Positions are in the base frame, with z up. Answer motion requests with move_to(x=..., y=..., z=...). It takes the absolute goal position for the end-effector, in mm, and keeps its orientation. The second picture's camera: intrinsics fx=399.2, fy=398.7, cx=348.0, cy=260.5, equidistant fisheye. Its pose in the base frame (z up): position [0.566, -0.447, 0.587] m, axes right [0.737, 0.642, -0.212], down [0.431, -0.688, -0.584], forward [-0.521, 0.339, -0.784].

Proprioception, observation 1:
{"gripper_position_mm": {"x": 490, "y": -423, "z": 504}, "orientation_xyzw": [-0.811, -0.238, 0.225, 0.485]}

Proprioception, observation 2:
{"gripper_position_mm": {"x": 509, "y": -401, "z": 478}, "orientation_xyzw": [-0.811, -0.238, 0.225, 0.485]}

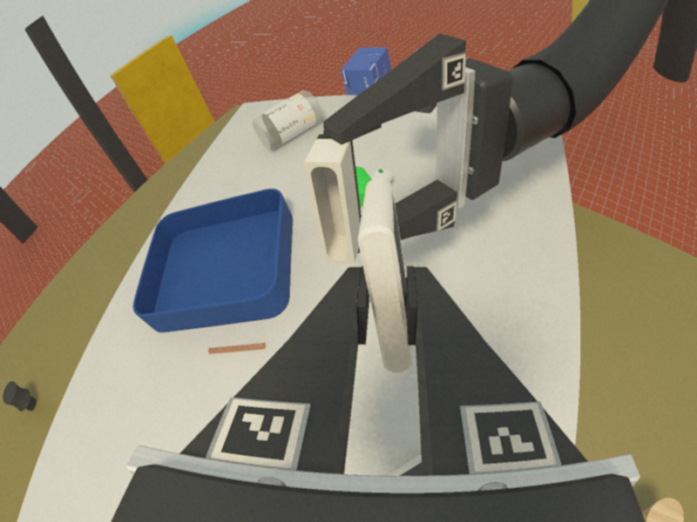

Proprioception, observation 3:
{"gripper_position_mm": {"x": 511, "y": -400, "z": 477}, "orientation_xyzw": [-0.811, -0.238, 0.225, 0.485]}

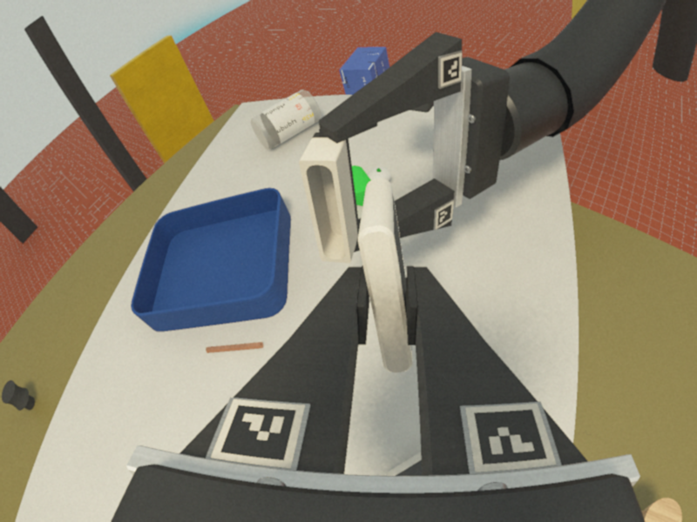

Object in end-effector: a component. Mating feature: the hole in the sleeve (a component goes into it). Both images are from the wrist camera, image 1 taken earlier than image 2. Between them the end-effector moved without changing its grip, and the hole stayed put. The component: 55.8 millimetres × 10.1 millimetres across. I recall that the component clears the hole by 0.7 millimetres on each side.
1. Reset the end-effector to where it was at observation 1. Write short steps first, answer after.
Now at {"x": 511, "y": -400, "z": 477}
Move by {"x": -21, "y": -23, "z": 27}
x: 511 - 21 = 490
y: -400 - 23 = -423
z: 477 + 27 = 504
Answer: move_to(x=490, y=-423, z=504)
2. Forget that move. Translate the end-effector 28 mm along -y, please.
move_to(x=511, y=-428, z=477)
